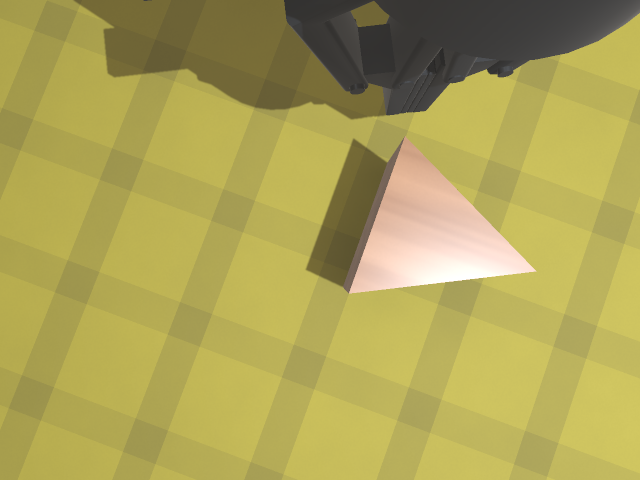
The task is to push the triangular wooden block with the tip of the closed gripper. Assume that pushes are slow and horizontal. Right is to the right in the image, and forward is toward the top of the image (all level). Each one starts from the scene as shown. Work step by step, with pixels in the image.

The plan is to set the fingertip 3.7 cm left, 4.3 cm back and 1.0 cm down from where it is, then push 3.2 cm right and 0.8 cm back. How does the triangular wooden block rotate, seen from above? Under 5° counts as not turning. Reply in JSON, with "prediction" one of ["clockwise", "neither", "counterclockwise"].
Center of mass: (417, 236)
Path: (308, 208) to (387, 229)
The line of the push goes through the center of mass.
That leaves almost no lever to turn it.
Answer: {"prediction": "neither"}

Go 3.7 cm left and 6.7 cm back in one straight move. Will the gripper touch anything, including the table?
Path of the gripper's tip: (403, 94) to (308, 267)
Height above the table: 3.1 cm to 3.1 cm
After 1.3 cm, a finger hits the triangular wooden block at (405, 136).
Answer: Yes

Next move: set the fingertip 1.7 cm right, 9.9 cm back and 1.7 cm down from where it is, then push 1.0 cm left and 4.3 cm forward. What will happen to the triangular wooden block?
Center of mass: (417, 236)
Path: (439, 345) to (413, 241)
The line of the push goes through the center of mass.
That leaves almost no lever to turn it.
Answer: It slides along with almost no turn.
